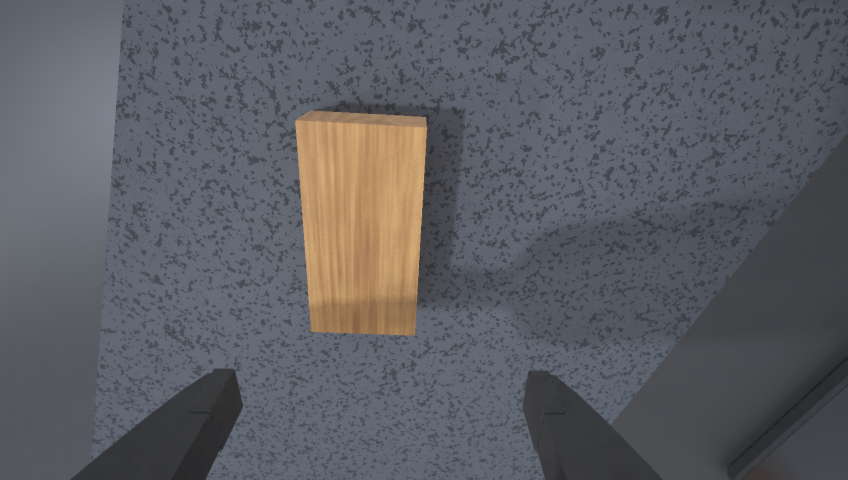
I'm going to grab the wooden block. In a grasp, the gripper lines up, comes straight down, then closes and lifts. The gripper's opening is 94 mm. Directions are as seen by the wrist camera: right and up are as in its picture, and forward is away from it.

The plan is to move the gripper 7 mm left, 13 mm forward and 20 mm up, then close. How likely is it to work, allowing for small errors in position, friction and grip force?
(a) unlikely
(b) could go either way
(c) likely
a
